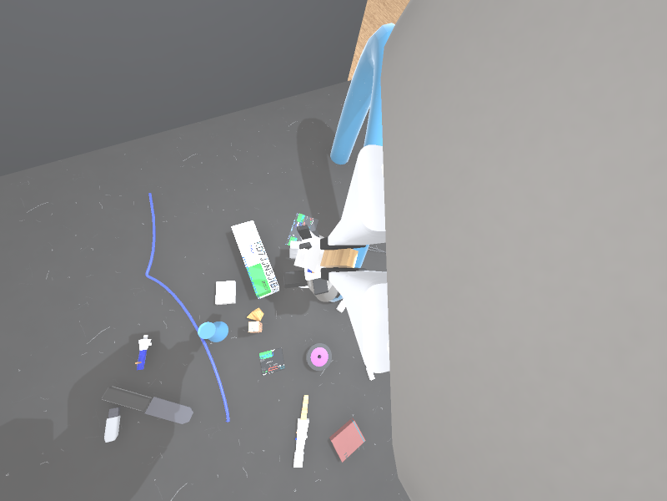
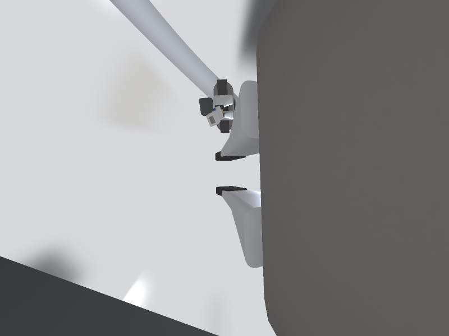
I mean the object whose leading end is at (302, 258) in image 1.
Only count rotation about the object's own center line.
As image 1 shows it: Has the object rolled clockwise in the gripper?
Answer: yes

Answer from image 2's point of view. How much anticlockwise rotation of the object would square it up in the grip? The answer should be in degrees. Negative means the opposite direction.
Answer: -17

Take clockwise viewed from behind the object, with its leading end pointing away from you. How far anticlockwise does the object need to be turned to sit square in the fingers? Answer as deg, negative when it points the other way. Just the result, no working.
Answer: +17
